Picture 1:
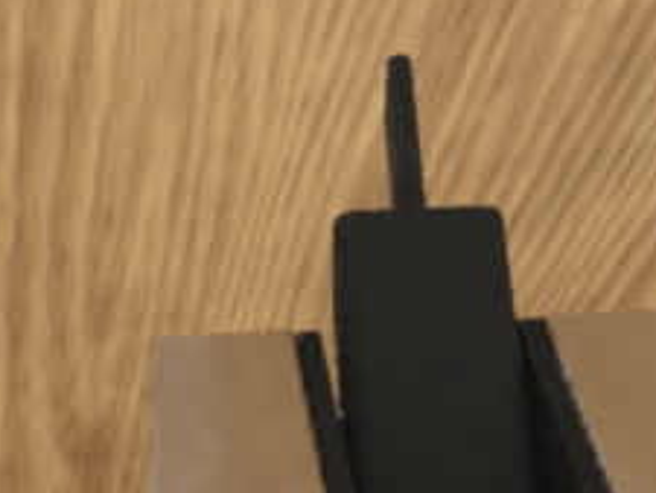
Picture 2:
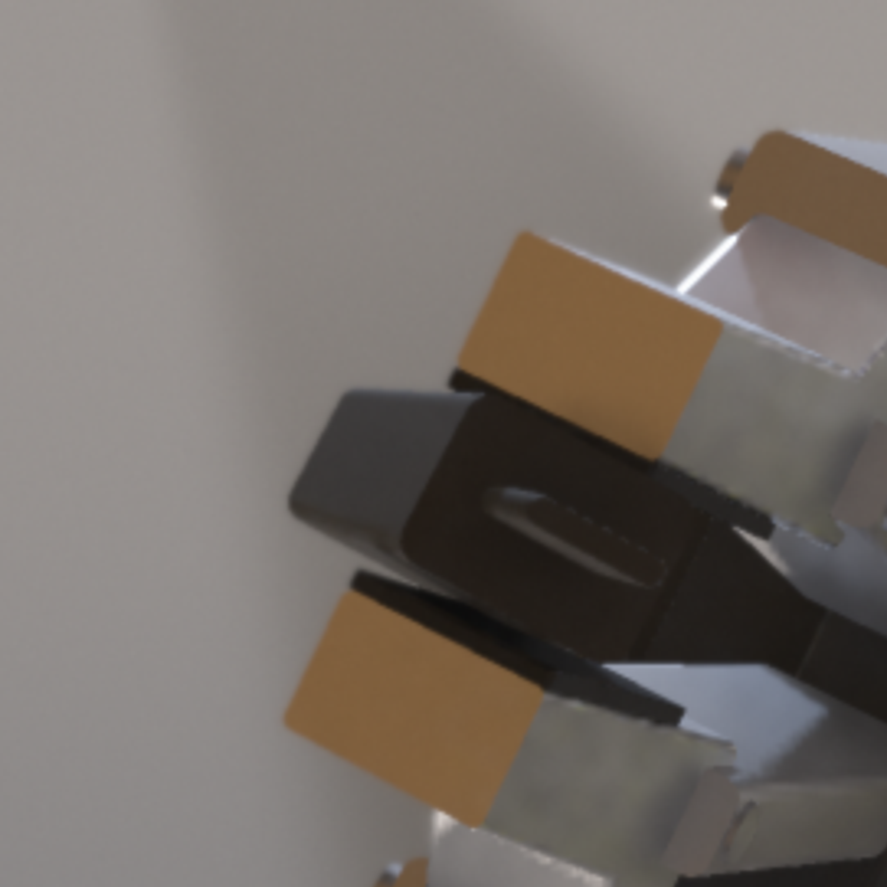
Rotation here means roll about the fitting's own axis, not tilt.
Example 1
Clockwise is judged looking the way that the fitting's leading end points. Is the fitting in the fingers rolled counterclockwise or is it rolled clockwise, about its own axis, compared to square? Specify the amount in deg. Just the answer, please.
counterclockwise, 2.8 deg

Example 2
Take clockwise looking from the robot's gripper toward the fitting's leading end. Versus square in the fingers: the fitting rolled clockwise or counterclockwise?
counterclockwise
